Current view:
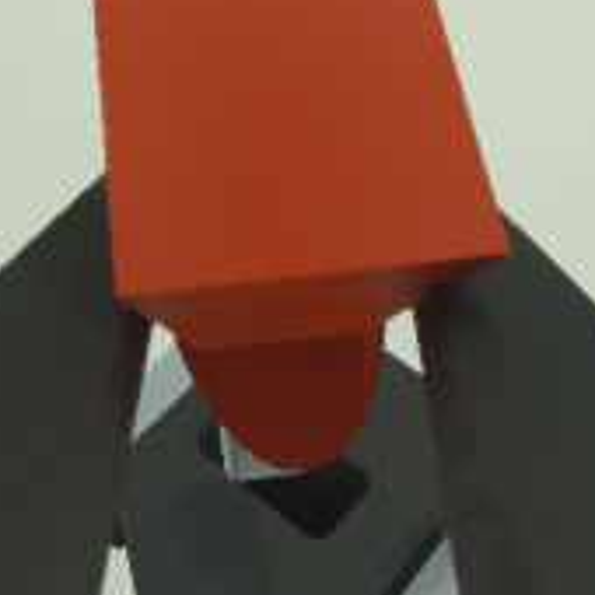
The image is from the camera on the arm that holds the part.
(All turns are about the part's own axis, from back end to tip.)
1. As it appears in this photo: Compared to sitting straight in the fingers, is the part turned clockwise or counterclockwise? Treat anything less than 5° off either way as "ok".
Counterclockwise
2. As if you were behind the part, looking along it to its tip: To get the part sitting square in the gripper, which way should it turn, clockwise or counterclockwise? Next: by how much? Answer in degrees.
Clockwise, 9°
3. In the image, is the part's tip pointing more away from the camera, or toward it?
Away
